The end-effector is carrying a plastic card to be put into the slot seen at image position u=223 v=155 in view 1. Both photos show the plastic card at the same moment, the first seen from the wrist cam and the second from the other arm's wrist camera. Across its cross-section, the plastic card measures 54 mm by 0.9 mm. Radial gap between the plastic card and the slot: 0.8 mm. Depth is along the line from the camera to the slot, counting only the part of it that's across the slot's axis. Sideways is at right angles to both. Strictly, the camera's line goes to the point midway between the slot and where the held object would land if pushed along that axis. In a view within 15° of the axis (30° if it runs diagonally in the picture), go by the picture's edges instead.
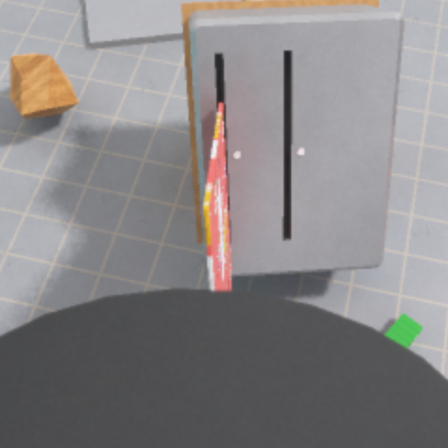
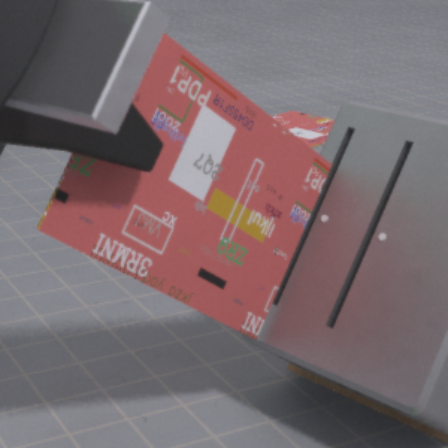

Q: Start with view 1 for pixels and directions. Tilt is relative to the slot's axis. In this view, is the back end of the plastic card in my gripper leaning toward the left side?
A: Yes
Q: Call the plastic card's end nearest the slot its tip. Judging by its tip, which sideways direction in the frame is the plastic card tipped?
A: Right
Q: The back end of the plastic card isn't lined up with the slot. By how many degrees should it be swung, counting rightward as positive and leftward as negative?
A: +4°
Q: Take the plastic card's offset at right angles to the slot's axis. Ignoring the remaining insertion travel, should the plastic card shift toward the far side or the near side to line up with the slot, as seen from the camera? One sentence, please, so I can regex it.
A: It should shift toward the near side.
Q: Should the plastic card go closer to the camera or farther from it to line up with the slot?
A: Closer
